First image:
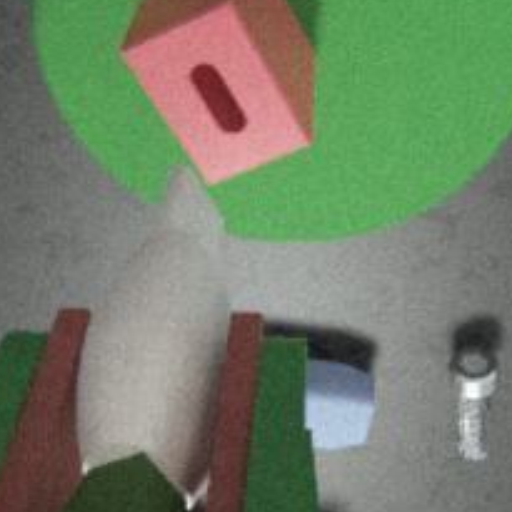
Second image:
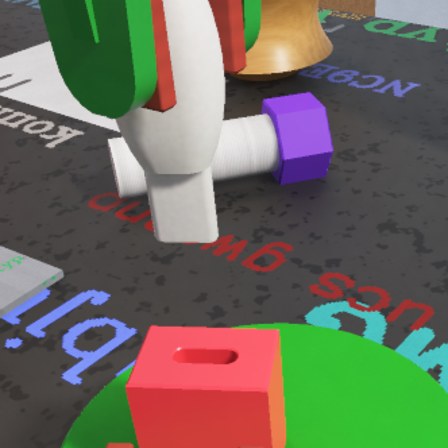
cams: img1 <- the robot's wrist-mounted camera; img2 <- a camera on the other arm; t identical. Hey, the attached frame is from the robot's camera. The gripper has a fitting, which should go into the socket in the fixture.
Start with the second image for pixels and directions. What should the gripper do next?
It's lined up and straight, so push it straight in.
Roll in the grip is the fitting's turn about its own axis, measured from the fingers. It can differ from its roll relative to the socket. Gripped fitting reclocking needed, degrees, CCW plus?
-27°
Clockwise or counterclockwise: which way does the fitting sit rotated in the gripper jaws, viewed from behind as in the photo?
Counterclockwise
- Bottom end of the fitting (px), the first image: (197, 197)
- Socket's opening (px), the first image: (218, 99)
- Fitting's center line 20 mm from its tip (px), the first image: (167, 341)
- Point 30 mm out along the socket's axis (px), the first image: (183, 264)
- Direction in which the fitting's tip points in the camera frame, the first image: [0.02, -0.55, 0.84]
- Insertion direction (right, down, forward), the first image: [0.02, -0.54, 0.84]
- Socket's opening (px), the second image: (205, 355)
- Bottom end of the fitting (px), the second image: (187, 238)
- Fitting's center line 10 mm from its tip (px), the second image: (177, 168)
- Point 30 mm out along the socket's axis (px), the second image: (178, 169)
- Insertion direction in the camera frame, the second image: [0.03, 0.80, 0.60]
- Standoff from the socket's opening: 20 mm
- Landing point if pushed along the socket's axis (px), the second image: (203, 354)
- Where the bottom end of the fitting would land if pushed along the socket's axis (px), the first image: (218, 97)
